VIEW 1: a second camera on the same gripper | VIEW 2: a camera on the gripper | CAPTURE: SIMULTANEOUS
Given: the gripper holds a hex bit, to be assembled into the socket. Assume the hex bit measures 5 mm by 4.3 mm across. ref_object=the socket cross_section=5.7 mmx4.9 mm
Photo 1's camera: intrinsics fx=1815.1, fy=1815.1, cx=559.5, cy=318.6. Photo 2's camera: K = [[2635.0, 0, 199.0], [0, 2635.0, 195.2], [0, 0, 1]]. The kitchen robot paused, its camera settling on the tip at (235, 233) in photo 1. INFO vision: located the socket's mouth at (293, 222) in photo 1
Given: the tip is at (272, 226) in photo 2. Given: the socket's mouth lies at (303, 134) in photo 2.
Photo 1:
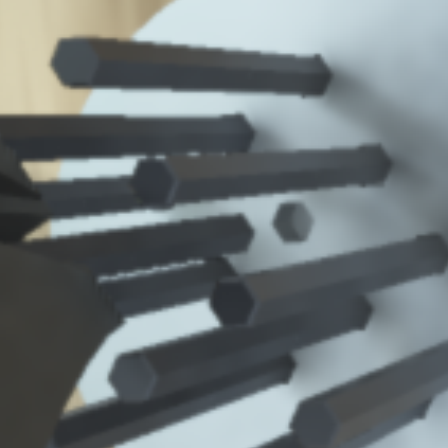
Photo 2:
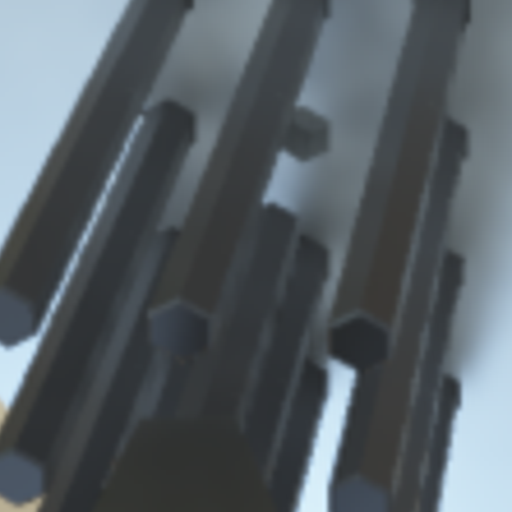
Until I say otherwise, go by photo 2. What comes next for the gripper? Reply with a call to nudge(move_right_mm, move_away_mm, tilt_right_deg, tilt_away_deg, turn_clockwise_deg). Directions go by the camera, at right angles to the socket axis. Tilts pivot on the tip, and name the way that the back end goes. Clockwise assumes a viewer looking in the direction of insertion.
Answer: nudge(0.0, -0.3, 0, 0, 0)
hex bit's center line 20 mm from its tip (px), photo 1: (155, 245)
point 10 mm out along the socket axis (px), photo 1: (260, 227)
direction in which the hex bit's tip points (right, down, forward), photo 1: [0.23, -0.11, 0.97]
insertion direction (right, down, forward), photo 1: [0.23, -0.11, 0.97]
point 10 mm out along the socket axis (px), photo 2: (286, 184)
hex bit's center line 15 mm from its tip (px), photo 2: (243, 315)
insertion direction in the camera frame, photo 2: [0.18, -0.45, 0.88]
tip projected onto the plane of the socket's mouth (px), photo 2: (302, 136)
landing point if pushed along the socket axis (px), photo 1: (293, 224)

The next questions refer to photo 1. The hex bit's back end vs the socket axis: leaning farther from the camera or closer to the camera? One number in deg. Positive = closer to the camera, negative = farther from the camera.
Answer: 0
